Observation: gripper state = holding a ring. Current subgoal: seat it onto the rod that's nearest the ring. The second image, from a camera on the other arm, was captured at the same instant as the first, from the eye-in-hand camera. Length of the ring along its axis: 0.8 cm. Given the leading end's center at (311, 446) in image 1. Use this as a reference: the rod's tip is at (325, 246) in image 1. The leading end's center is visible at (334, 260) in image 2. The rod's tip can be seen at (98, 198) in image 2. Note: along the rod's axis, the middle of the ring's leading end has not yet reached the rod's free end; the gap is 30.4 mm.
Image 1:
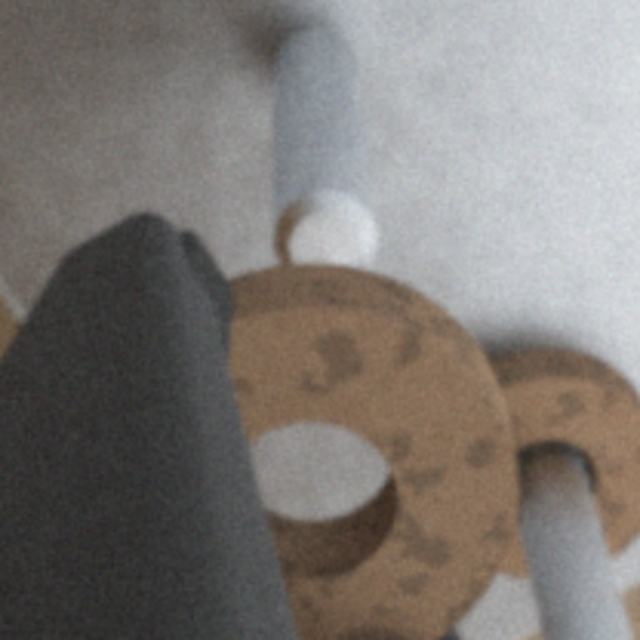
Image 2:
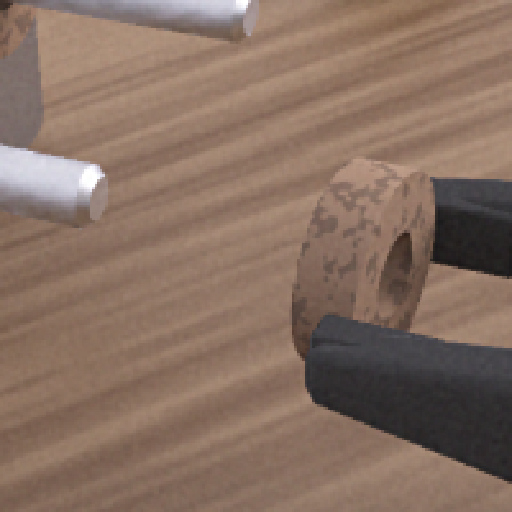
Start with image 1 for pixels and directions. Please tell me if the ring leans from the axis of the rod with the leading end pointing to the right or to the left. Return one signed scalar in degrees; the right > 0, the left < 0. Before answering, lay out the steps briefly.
Leading end at (311, 446)
10 mm back along its center line: (309, 521)
If it were straight, that would be at (314, 528)
The difference has a component of 4.4 px to the left
At about 17.05 px/mm, that's 4.4 / 17.05 = 0.3 mm
Its back end leans asin(0.3 / 10) = 2° that way, so its leading end points to the right
Final answer: +2
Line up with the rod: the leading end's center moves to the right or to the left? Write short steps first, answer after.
Leading end at (311, 446), rod at (325, 246)
Gap along the axis ≈ 30.4 mm
Pushed straight on, it lands at (306, 257)
Its miss has a component of 19.3 px to the left
Scale that way ≈ 12.96 px/mm
Offset = 19.3 / 12.96 = 1.5 mm
Final answer: right
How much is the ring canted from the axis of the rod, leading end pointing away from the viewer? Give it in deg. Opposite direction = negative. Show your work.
Leading end at (311, 446)
10 mm back along its center line: (309, 521)
If it were straight, that would be at (314, 528)
The difference has a component of 7.9 px toward the viewer
At about 14.59 px/mm, that's 7.9 / 14.59 = 0.5 mm
Its back end leans asin(0.5 / 10) = 3° that way, so its leading end points away from the viewer
Final answer: +3
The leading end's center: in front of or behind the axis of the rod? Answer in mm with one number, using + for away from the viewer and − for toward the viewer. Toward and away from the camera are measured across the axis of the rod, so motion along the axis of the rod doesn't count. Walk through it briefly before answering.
Image 1: leading end at (311, 446), rod at (325, 246)
Image 2: leading end at (334, 260), rod at (98, 198)
Let g be the gap along the axis, d the offset away from image 1's camera, and s the offset to the right in image 1
s ≈ -1.5 mm
In image 1 it looks 12.5 mm out along the axis: 0.38 g + 0.92 d + 0.01 s = 12.5
In image 2 it looks 28.5 mm out along the axis: 0.92 g + 0.38 d - 0.05 s = 28.5
Solving: g = 30.5 mm, d = 1.0 mm
Final answer: +1.0
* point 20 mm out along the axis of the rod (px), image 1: (331, 360)
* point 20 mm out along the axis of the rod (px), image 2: (251, 231)
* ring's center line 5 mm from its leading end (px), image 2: (373, 270)
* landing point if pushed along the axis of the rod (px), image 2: (99, 210)
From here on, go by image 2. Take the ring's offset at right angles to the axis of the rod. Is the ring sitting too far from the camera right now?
Yes
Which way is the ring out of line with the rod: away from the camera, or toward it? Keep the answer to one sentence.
It is out of line away from the camera.
